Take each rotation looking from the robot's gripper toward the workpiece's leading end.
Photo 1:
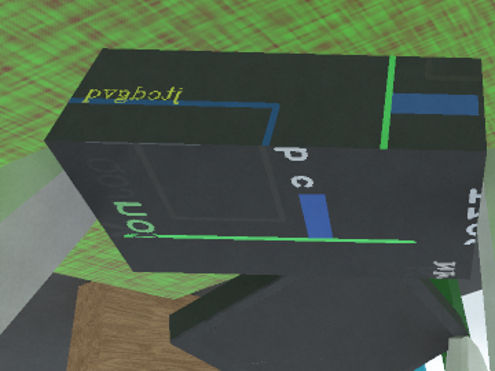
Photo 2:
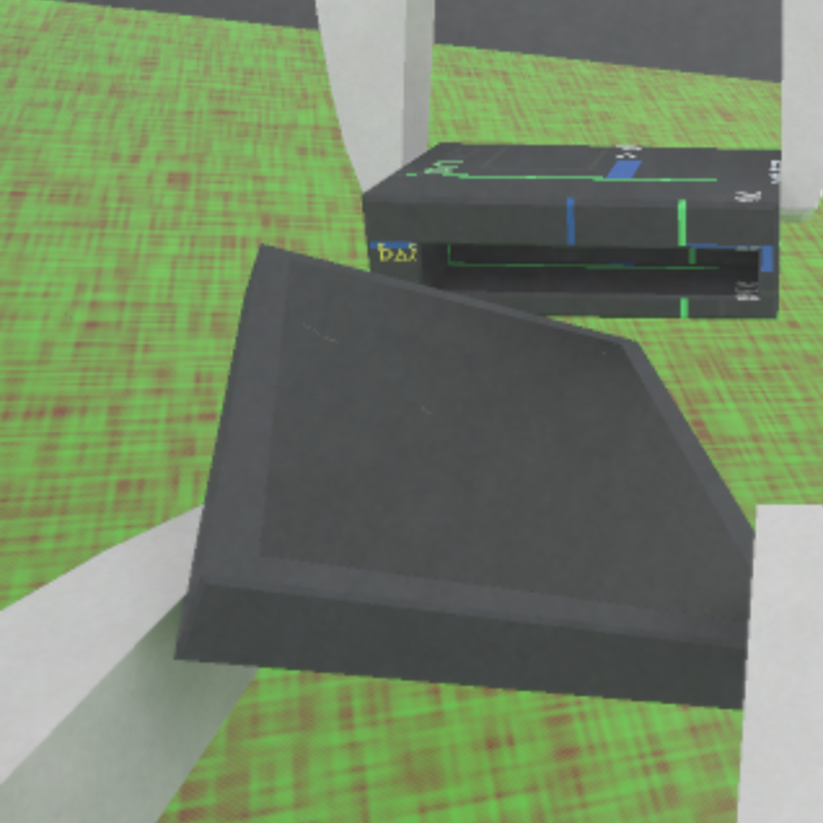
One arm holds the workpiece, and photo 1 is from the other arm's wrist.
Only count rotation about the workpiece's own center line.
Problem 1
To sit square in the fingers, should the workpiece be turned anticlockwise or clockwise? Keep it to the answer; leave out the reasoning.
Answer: Anticlockwise
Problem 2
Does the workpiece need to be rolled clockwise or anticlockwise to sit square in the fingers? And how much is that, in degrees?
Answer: 23.2° anticlockwise
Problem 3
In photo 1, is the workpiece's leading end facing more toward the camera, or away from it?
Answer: Toward
